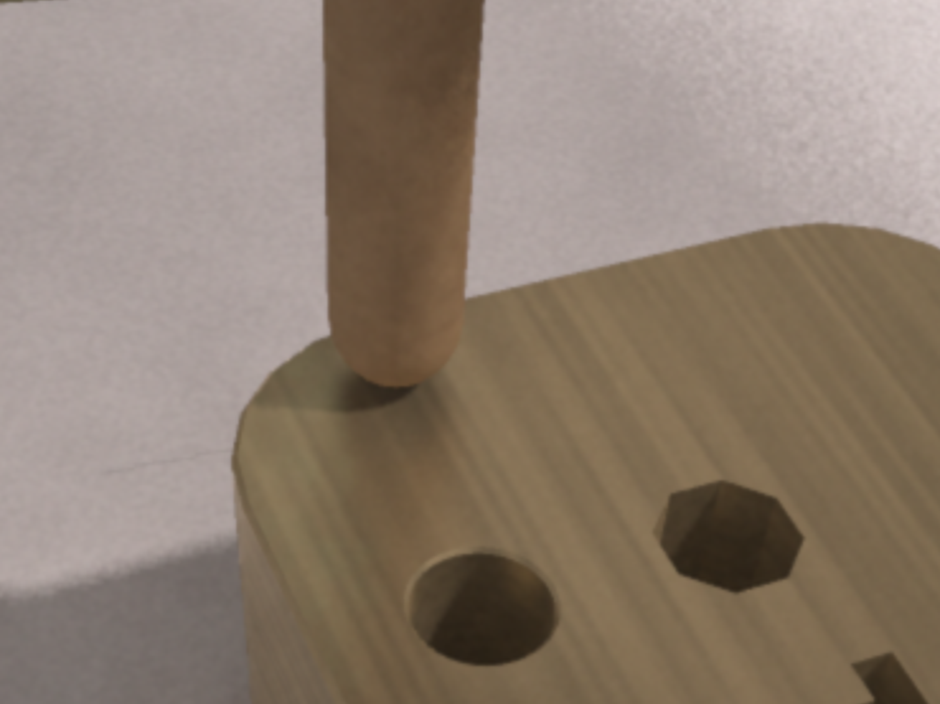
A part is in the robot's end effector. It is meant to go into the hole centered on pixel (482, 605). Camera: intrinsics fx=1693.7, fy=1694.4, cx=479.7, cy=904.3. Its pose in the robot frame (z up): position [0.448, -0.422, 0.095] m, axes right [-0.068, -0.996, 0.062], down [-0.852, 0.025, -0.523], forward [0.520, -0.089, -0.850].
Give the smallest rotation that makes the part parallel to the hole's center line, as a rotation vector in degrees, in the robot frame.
[0, 0, 0]

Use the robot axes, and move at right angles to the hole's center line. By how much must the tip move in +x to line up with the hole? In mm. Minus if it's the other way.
-18.2

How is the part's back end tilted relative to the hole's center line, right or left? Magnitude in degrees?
0 deg

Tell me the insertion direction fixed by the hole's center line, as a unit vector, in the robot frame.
[0.00, 0.00, -1.00]

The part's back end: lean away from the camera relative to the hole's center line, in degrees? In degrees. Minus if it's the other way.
0

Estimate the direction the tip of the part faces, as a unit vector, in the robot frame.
[0.00, 0.00, -1.00]

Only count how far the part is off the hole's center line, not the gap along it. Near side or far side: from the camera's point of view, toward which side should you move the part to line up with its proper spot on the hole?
Near side

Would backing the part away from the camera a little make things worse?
Yes
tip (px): (394, 368)
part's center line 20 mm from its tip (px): (402, 42)
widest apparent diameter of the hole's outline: 148 px
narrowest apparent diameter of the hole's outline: 112 px
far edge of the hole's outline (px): (484, 550)
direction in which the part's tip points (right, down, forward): [-0.06, 0.53, 0.85]
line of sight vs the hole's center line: 42 deg

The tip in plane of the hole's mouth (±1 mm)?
yes
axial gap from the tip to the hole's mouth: 0.2 mm
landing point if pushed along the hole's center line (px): (394, 370)
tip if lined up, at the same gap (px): (482, 603)
